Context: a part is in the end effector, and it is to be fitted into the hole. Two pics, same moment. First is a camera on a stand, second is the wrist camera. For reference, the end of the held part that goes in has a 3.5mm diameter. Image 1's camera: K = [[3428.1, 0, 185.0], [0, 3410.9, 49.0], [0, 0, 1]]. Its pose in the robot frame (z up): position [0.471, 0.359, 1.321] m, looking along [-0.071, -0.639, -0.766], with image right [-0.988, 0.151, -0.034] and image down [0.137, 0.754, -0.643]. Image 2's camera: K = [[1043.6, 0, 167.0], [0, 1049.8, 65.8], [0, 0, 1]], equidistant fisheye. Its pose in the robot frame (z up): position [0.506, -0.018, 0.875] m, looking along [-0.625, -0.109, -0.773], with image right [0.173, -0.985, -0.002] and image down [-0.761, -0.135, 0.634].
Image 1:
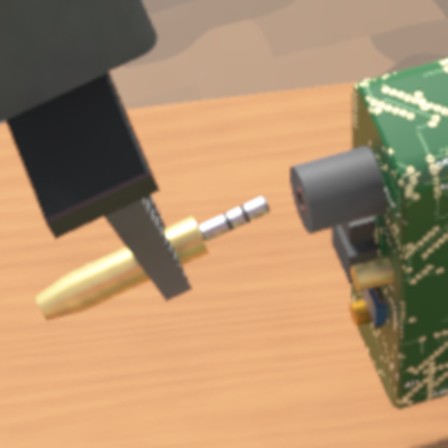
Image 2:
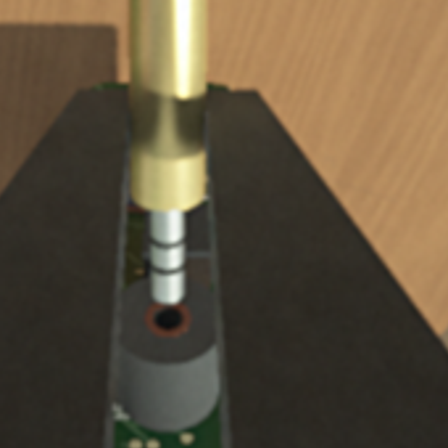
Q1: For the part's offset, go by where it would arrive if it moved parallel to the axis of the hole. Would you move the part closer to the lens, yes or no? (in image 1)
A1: No
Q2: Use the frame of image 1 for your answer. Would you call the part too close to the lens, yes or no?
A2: Yes
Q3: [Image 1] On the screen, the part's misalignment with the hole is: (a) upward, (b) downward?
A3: (a) upward
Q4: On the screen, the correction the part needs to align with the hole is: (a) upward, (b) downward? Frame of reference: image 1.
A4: (b) downward
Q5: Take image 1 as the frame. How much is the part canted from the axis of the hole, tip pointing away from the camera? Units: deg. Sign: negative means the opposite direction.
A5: -12
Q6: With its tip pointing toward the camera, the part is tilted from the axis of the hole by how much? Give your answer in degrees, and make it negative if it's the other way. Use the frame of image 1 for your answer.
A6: +12
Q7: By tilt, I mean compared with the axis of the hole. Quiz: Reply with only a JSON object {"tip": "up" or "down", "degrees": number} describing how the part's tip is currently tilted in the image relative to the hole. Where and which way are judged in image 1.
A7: {"tip": "up", "degrees": 9}
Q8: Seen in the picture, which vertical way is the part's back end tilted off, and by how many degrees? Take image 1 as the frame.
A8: Down, 9°
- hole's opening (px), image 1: [300, 200]
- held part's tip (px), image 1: [267, 203]
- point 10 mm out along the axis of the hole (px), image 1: [251, 214]
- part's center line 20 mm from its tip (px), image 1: [172, 247]
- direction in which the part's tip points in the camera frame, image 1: [0.91, -0.42, -0.02]
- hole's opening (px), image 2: [168, 318]
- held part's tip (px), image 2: [167, 297]
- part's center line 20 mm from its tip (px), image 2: [167, 142]
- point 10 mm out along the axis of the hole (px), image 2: [169, 265]
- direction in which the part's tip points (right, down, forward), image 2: [0.00, 0.91, 0.41]
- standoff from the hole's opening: 7 mm
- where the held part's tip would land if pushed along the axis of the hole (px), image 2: [166, 331]
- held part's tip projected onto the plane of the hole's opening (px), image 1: [301, 194]
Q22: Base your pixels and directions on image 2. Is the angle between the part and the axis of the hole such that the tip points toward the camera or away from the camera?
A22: toward
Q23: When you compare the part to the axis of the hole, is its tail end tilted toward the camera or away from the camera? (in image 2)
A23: away
